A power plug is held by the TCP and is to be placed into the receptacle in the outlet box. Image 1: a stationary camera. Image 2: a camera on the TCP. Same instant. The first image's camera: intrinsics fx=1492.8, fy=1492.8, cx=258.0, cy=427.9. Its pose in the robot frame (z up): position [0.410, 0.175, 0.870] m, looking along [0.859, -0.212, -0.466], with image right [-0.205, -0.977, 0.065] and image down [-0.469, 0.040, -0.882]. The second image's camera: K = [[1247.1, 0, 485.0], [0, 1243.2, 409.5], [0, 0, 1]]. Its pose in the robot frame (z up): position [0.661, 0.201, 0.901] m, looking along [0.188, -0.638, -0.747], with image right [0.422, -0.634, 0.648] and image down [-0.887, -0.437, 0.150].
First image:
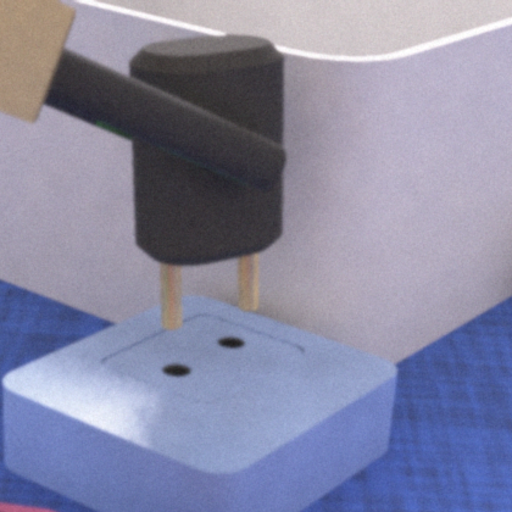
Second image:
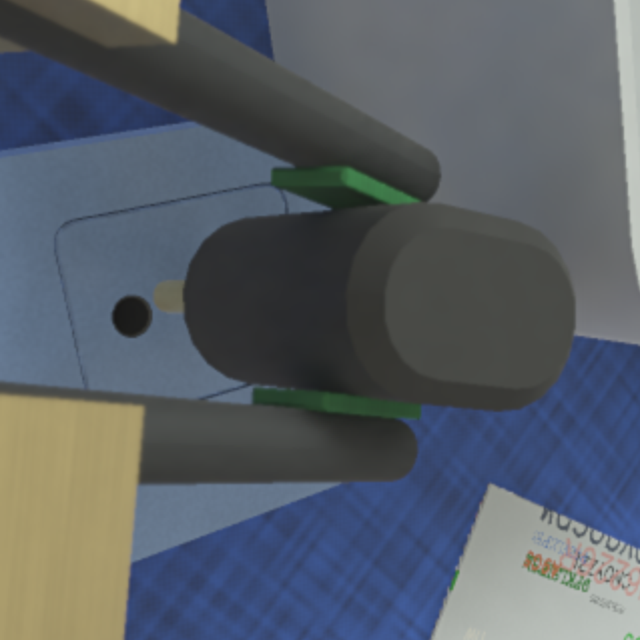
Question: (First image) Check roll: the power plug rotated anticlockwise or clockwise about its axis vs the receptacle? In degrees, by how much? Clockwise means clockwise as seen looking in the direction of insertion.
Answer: Clockwise, 20°
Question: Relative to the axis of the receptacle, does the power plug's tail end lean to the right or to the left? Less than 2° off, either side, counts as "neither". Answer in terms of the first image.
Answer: Left
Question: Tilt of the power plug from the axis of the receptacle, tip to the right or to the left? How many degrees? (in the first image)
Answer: Right, 4°
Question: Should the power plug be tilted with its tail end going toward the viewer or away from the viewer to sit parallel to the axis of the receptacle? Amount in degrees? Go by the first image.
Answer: Toward, 3°
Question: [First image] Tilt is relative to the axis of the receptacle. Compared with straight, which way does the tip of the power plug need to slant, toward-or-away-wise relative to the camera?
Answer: Away from the camera
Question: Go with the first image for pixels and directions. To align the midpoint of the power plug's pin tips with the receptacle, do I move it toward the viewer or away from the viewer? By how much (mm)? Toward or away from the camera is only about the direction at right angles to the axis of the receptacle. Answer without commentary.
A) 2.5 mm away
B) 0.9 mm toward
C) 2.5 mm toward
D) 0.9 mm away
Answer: B
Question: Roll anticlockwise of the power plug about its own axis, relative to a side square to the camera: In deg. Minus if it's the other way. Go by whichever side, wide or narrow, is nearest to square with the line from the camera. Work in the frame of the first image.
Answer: +32
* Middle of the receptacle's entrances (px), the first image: (204, 356)
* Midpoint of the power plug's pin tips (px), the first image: (210, 318)
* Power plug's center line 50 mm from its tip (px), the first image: (207, 79)
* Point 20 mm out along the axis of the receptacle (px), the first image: (209, 268)
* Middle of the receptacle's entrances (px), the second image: (192, 301)
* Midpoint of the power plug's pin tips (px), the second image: (229, 305)
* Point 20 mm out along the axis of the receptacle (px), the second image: (263, 314)
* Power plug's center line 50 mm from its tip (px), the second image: (447, 309)
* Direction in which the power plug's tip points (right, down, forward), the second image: [-0.64, -0.07, 0.77]
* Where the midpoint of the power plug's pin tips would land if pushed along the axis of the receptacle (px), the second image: (200, 300)
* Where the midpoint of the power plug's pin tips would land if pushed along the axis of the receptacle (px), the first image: (208, 354)
